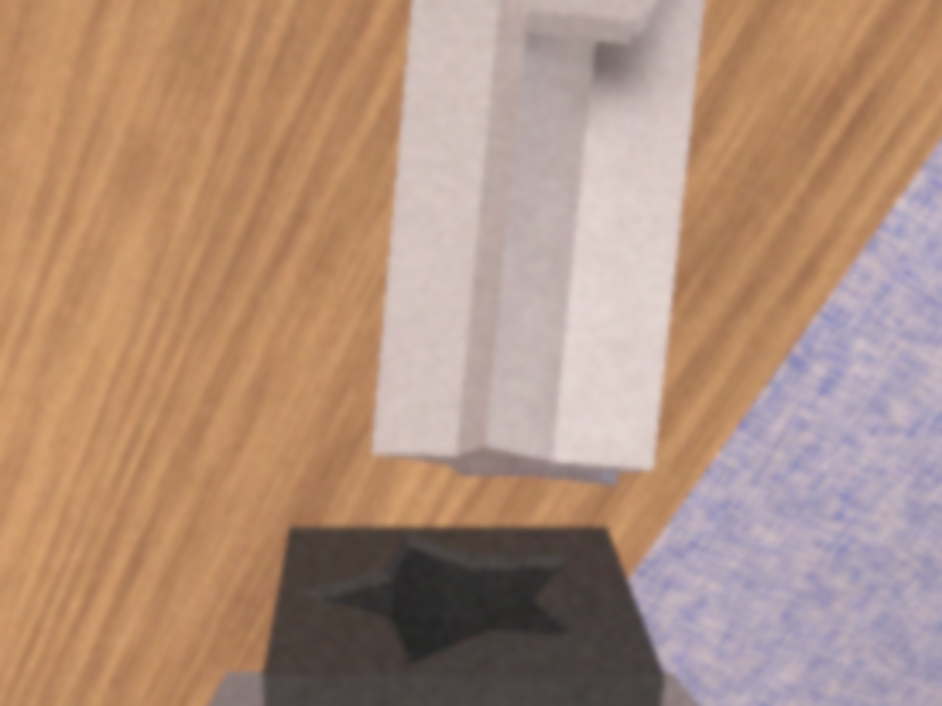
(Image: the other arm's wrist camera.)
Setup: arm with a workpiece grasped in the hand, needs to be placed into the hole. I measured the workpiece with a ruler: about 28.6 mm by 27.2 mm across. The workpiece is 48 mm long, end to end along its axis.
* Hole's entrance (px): (455, 592)
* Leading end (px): (516, 467)
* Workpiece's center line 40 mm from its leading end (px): (556, 65)
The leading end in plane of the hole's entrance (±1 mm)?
No
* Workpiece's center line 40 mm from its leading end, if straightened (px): (540, 25)
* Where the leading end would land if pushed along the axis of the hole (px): (510, 581)
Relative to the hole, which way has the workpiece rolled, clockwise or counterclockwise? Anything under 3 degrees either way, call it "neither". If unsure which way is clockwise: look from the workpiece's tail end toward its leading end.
neither
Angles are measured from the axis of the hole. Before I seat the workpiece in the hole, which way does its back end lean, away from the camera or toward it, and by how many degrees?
Away from the camera, by 26 degrees.
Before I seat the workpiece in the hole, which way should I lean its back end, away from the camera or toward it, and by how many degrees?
Toward the camera, by 26 degrees.
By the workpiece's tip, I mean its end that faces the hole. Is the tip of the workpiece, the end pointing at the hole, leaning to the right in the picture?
No
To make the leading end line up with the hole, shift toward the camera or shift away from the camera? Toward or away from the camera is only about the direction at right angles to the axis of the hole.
Toward
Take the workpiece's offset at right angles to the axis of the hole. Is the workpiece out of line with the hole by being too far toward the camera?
No
